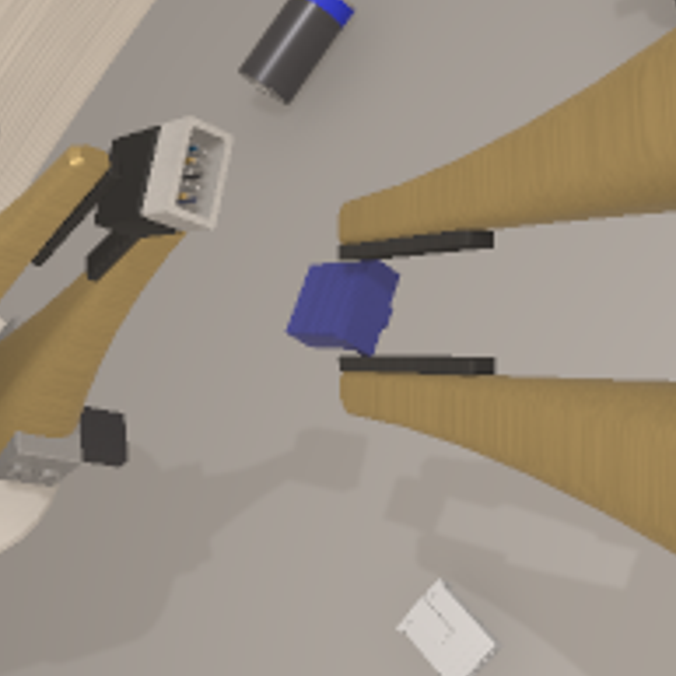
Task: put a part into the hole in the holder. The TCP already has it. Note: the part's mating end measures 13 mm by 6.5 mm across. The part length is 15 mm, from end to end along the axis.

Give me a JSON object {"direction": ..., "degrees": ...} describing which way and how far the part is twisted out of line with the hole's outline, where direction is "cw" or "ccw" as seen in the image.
{"direction": "cw", "degrees": 11}
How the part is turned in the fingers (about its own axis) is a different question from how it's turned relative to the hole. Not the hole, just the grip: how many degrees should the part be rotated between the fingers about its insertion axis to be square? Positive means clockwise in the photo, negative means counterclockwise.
-25°
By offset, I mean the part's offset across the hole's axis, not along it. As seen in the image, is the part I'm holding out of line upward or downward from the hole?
downward
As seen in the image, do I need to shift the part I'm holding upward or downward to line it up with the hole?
upward
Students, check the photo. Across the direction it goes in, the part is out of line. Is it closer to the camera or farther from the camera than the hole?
Farther
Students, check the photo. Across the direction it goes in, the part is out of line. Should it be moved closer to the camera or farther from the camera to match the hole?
Closer
